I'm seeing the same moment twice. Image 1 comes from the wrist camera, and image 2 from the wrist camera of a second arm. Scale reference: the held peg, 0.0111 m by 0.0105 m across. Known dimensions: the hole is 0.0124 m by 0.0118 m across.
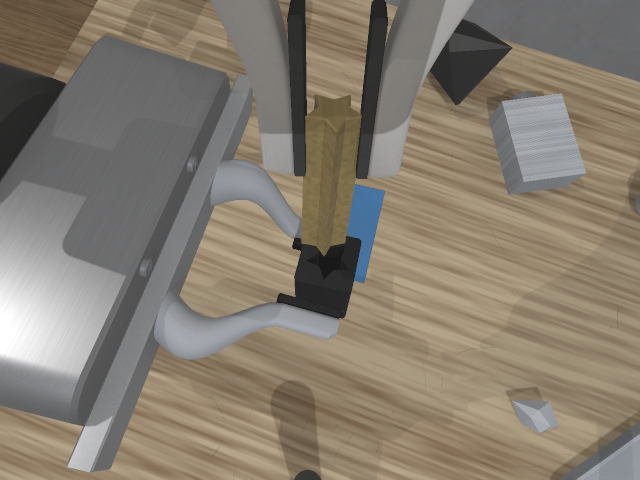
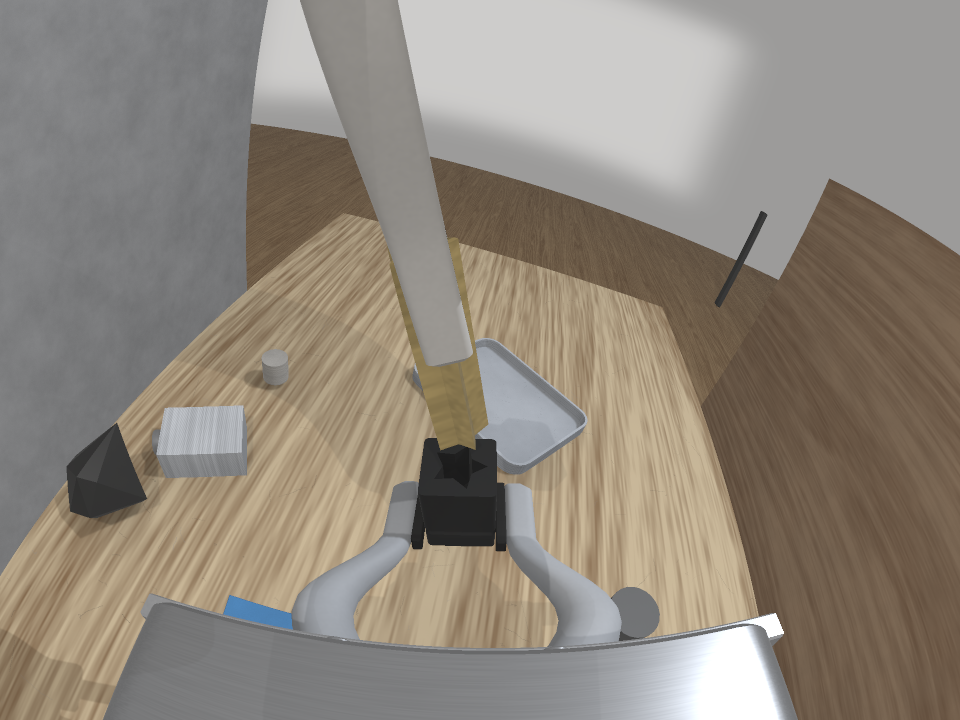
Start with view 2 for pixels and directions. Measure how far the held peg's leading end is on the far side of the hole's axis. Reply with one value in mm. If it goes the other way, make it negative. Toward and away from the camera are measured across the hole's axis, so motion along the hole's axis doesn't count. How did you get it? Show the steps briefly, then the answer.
View 2: tip at (460,432), hole at (458,466)
View 1: tip at (322,238), hole at (328,259)
Let g be the gap along the axis, d the offset away from view 2's camera, and s the offset to the right in view 2
s ≈ 0.7 mm
In view 2 it looks 6.6 mm out along the axis: 0.61 g + 0.79 d = 6.6
In view 1 it looks -2.0 mm across the axis (right is positive): 1.0 d - 0.03 s = -2.0
Solving: g = 13.4 mm, d = -2.0 mm
=> -2.0
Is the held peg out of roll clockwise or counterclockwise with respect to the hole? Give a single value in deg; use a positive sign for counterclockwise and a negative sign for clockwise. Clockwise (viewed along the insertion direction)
15
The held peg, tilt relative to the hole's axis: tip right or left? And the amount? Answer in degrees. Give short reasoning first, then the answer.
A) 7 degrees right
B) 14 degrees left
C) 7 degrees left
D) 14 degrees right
Tip at (460,432)
10 mm back along its center line: (452,397)
If it were straight, that would be at (459,396)
The difference has a component of 6.8 px left
At about 5.43 px/mm, that's 6.8 / 5.43 = 1.3 mm
Its back end leans asin(1.3 / 10) = 7° that way, so its tip points right
=> A
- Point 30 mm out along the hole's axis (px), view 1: (334,201)
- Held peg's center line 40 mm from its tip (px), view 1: (334,111)
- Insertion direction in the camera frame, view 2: [-0.01, 0.78, 0.62]
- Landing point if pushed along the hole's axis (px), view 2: (462,472)
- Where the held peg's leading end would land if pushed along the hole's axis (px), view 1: (321,260)
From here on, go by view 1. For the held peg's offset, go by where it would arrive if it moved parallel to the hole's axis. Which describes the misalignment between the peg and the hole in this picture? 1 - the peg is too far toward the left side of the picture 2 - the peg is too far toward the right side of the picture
1
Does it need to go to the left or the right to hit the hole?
right
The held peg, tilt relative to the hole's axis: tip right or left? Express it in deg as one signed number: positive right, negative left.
-1
